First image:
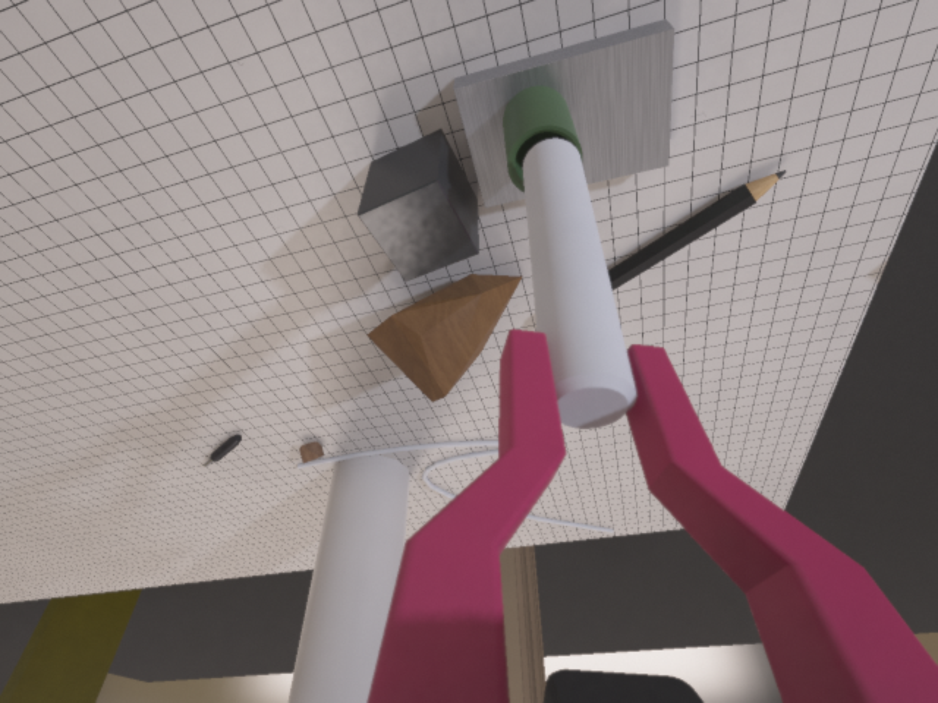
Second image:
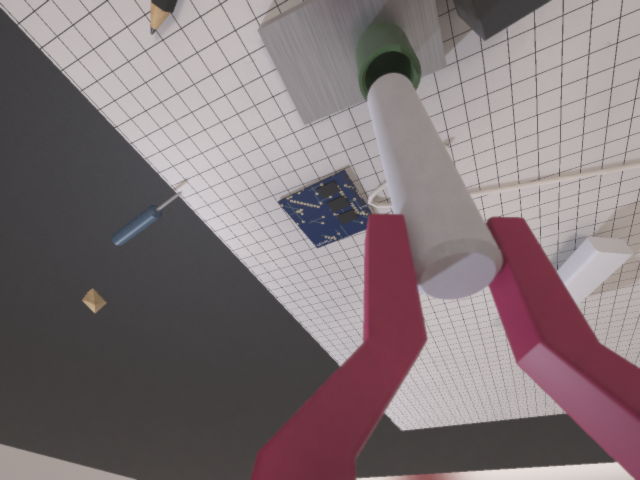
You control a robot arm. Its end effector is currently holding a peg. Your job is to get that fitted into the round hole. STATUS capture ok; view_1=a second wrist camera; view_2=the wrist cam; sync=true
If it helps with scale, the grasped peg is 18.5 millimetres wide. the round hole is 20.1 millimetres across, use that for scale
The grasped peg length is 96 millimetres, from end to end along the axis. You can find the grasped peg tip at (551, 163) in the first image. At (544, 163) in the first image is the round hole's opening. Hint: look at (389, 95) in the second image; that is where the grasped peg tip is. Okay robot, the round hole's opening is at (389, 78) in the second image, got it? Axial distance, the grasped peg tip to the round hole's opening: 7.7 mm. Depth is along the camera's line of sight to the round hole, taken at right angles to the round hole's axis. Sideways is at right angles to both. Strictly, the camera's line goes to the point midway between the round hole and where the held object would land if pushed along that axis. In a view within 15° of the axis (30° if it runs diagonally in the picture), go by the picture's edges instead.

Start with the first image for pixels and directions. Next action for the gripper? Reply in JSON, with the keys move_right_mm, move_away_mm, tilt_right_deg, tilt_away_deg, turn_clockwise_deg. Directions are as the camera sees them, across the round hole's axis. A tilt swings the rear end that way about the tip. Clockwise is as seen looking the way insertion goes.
{"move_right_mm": -2.0, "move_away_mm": 3.3, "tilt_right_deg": 2, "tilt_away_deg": -1, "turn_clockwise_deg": 0}
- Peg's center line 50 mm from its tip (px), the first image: (567, 262)
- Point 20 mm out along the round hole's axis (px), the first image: (551, 194)
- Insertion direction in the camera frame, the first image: [0.00, -0.74, 0.67]
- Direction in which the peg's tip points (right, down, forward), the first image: [0.03, -0.76, 0.65]
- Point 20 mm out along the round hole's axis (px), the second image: (395, 99)
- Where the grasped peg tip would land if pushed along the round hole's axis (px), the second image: (387, 88)
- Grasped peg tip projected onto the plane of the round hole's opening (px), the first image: (548, 152)
